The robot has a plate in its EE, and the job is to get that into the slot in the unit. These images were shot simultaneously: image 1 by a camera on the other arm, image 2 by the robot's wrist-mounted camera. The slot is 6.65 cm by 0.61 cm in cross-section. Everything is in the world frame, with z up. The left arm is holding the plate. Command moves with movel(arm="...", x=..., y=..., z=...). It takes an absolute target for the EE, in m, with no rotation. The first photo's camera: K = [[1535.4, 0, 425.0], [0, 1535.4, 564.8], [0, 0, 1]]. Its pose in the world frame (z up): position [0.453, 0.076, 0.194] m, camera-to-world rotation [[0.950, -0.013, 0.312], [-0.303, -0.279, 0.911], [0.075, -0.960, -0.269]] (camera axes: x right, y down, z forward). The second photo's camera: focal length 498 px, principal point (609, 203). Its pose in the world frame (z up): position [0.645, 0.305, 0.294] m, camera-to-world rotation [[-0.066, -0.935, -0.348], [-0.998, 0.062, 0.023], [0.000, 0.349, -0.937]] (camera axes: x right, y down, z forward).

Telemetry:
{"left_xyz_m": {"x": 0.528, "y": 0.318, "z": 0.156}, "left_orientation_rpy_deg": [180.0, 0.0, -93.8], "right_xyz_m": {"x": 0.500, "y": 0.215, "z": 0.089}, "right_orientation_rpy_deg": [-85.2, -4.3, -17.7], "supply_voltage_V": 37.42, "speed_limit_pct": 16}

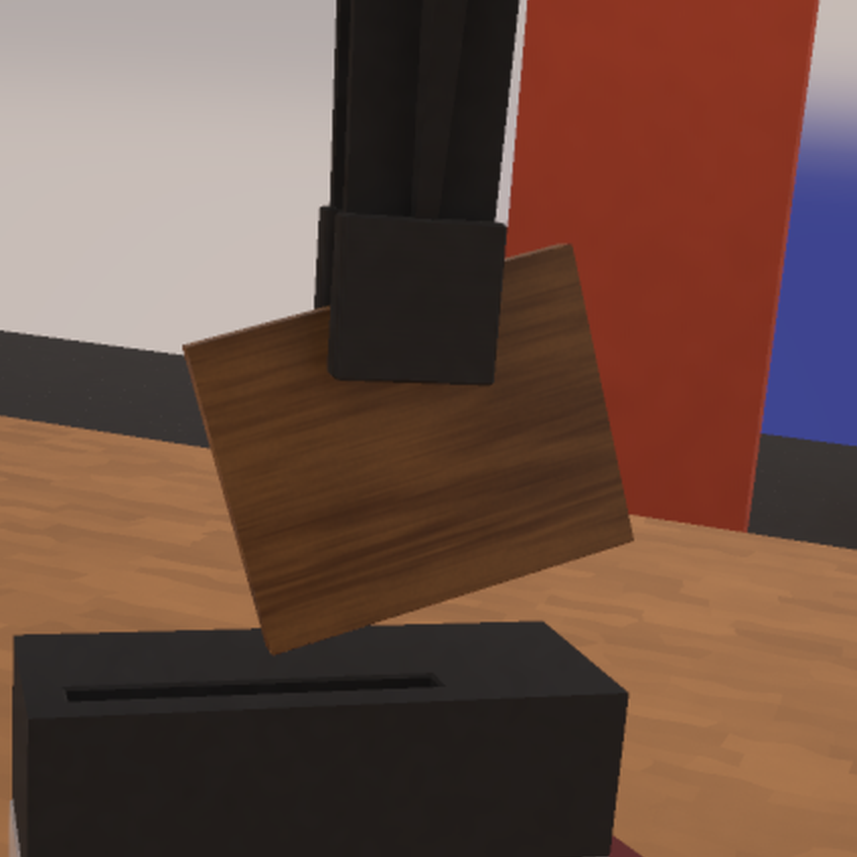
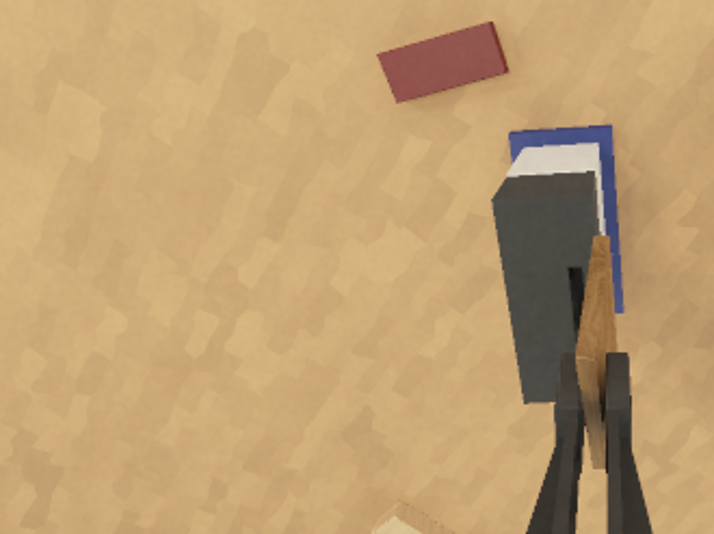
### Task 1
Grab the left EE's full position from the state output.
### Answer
{"x": 0.528, "y": 0.318, "z": 0.156}
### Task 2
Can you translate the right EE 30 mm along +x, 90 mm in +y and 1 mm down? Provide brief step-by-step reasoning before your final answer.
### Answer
Now at {"x": 0.500, "y": 0.215, "z": 0.089}
Move by {"x": 0.030, "y": 0.090, "z": -0.001}
x: 0.500 + 0.030 = 0.530
y: 0.215 + 0.090 = 0.305
z: 0.089 - 0.001 = 0.088
Answer: movel(arm="right", x=0.530, y=0.305, z=0.088)
